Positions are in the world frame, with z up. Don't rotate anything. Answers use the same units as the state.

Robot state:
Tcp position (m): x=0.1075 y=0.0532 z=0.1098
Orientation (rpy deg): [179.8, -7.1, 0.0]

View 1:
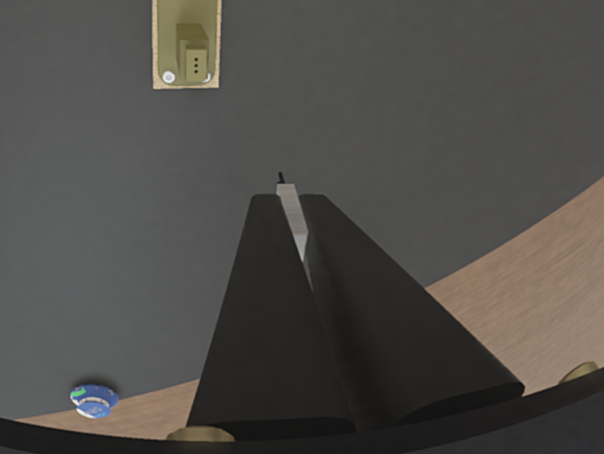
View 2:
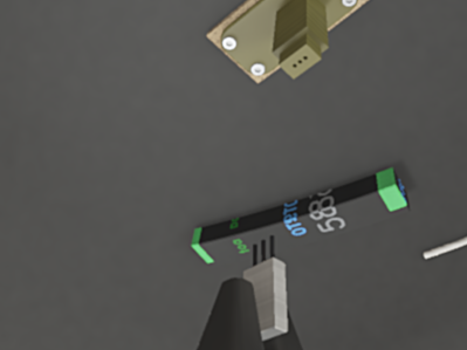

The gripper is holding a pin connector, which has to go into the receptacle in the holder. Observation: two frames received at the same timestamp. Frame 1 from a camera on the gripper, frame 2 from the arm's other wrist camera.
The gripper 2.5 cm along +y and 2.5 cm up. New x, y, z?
x=0.1075 y=0.0782 z=0.1348
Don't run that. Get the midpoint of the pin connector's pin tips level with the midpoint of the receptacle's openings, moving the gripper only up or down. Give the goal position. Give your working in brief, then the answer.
Now at x=0.1075 y=0.0532 z=0.1098
Move by x=0.0000 y=0.0000 z=-0.0880
x: 0.1075 + 0.0000 = 0.1075
y: 0.0532 + 0.0000 = 0.0532
z: 0.1098 - 0.0880 = 0.0218
Answer: x=0.1075 y=0.0532 z=0.0218
